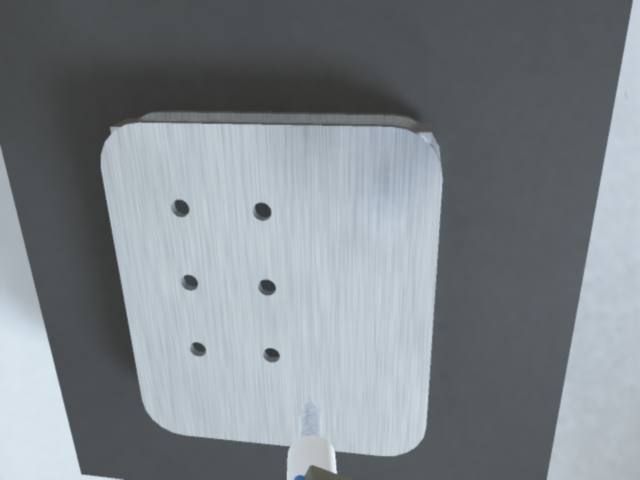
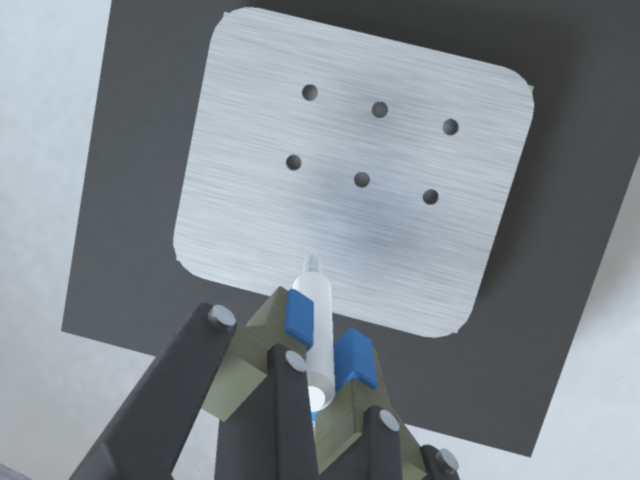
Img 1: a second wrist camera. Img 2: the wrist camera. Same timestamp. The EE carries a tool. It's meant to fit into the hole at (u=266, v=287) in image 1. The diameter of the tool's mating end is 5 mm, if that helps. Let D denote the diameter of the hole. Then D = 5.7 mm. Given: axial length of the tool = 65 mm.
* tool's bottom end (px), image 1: [309, 398]
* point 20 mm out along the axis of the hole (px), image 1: [249, 322]
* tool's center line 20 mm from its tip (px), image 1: [311, 449]
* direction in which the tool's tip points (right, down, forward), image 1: [-0.03, -0.26, 0.96]
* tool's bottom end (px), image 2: [312, 251]
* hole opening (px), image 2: [361, 179]
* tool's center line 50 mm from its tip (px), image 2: [310, 351]
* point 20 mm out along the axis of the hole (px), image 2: [360, 186]
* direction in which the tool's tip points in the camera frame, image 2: [0.00, -0.40, 0.91]
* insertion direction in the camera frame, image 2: [0.09, -0.19, 0.98]
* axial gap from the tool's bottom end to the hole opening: 38.3 mm
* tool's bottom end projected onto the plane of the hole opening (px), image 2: [323, 227]
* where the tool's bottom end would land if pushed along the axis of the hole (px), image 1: [331, 317]

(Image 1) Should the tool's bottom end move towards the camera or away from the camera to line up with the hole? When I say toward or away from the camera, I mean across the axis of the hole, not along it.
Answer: towards

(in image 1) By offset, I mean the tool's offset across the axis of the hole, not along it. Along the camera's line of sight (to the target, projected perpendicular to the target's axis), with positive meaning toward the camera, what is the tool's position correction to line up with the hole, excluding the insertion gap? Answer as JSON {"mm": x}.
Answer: {"mm": 1.6}

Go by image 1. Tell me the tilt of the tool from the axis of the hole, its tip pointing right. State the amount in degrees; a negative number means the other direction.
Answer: -8

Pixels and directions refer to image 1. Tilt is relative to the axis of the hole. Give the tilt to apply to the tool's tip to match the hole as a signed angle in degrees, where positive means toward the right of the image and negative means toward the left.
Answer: +8°

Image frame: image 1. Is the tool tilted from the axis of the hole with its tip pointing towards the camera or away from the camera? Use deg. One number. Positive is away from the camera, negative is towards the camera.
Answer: +11

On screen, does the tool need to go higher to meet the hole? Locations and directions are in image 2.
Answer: Yes

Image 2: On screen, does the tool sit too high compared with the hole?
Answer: No
